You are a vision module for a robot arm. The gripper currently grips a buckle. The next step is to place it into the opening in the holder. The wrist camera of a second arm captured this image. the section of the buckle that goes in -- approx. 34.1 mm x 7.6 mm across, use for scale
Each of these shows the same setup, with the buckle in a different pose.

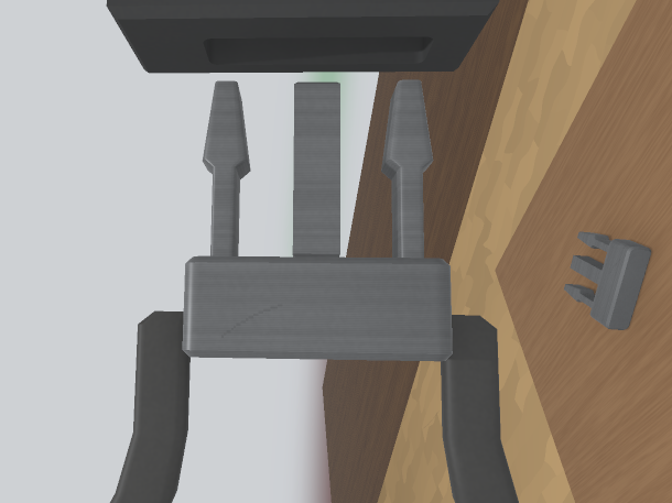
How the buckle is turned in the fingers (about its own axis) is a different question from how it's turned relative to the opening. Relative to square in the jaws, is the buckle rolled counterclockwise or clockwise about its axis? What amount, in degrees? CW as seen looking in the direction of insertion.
0°
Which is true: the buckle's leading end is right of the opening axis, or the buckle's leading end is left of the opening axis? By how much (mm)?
0 mm
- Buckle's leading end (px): (316, 91)
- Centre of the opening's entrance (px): (316, 51)
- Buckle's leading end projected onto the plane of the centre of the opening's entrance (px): (316, 51)
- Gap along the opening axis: 7 mm

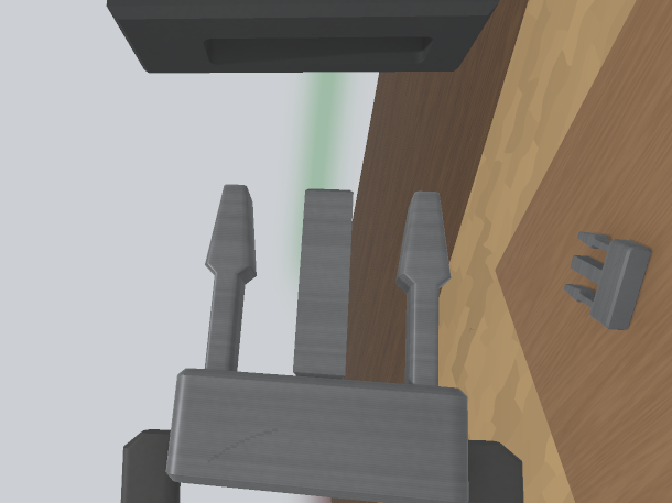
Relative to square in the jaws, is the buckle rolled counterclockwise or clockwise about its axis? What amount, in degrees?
0°
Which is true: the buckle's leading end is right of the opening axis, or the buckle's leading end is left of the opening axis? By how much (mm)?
Right, 2 mm
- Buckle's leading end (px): (329, 197)
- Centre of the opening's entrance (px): (316, 51)
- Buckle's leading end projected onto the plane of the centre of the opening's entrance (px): (329, 46)
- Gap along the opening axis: 24 mm

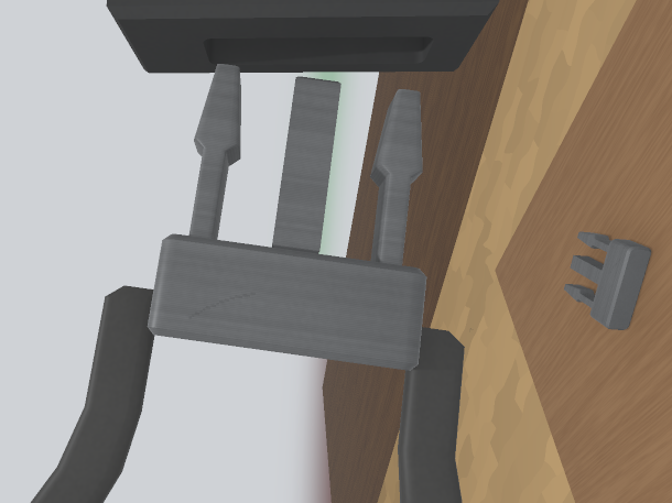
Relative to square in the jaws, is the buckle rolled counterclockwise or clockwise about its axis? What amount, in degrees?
0°
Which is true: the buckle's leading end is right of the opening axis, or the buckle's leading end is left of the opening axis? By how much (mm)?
0 mm
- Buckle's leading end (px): (316, 89)
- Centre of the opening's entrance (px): (316, 51)
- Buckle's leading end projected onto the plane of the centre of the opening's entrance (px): (316, 51)
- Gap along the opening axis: 6 mm

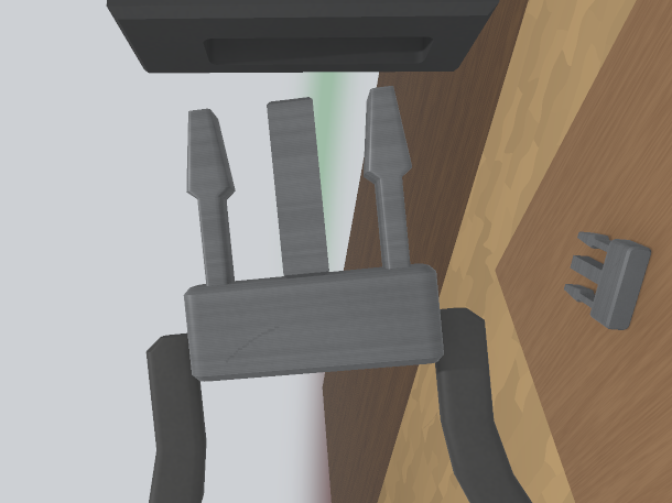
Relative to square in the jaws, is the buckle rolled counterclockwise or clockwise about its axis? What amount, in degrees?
Counterclockwise, 3°
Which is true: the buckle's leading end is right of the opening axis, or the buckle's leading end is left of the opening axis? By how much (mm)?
Left, 4 mm
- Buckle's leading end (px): (290, 105)
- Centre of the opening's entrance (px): (316, 51)
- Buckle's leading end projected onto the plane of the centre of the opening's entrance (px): (291, 50)
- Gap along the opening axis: 9 mm

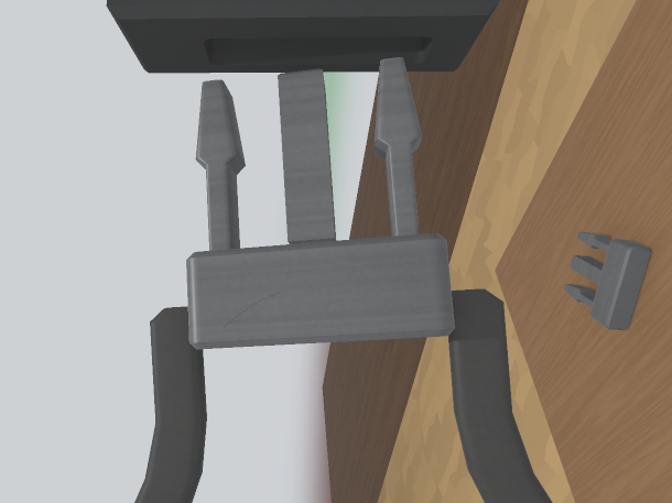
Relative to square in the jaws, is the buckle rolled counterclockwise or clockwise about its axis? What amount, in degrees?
0°
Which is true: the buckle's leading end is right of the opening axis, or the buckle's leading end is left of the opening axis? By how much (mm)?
Left, 2 mm
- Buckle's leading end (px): (302, 80)
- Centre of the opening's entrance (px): (316, 51)
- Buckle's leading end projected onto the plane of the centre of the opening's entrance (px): (302, 54)
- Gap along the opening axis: 4 mm

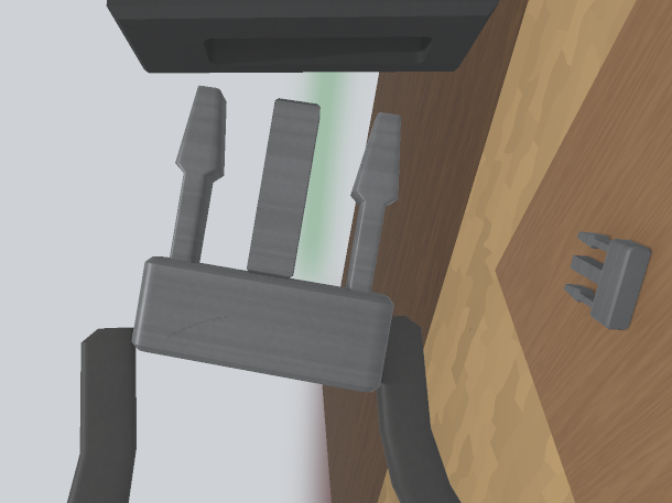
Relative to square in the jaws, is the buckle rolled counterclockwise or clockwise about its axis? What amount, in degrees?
Counterclockwise, 12°
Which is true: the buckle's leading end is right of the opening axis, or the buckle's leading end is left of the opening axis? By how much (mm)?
Left, 3 mm
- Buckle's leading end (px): (298, 107)
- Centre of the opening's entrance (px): (316, 51)
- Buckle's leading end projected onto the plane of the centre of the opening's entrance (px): (299, 52)
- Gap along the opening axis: 9 mm

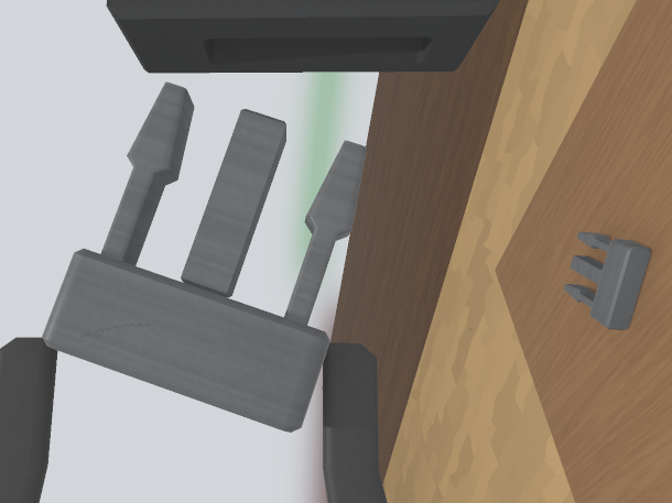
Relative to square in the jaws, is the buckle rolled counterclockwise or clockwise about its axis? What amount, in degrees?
Counterclockwise, 4°
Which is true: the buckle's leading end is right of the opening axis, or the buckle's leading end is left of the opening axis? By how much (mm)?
Left, 8 mm
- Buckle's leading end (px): (265, 123)
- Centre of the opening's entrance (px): (316, 51)
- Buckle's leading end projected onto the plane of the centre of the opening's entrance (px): (267, 43)
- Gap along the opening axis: 13 mm

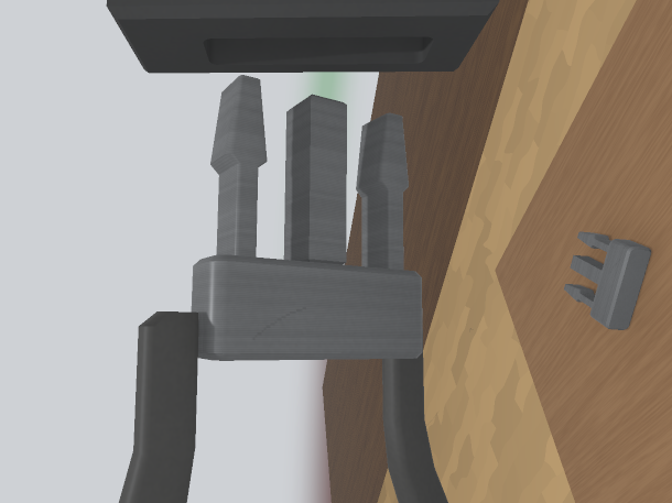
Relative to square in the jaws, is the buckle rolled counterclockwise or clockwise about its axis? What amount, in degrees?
Counterclockwise, 7°
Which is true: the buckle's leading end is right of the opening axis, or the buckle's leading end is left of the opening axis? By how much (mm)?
0 mm
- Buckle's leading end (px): (316, 105)
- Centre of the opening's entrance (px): (316, 51)
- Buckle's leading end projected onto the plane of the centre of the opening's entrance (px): (316, 65)
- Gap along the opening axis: 7 mm
